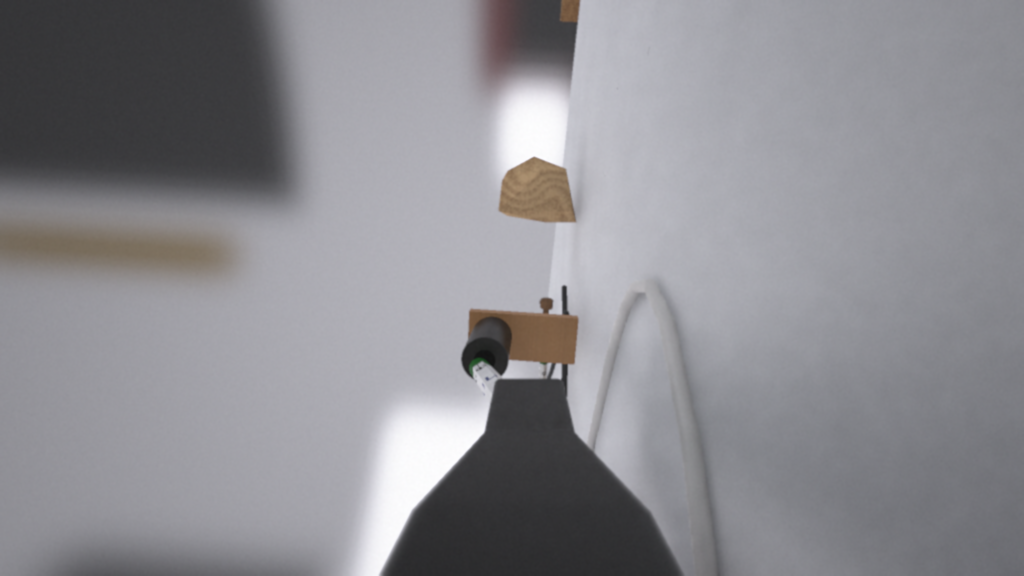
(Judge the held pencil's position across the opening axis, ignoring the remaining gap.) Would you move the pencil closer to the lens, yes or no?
Yes

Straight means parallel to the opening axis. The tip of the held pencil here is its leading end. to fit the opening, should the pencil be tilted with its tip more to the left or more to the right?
right

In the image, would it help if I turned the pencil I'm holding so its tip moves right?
Yes

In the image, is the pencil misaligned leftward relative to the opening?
Yes

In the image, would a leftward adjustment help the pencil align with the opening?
No

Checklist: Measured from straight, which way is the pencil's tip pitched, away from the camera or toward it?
The tip is pitched 16° away from the camera.
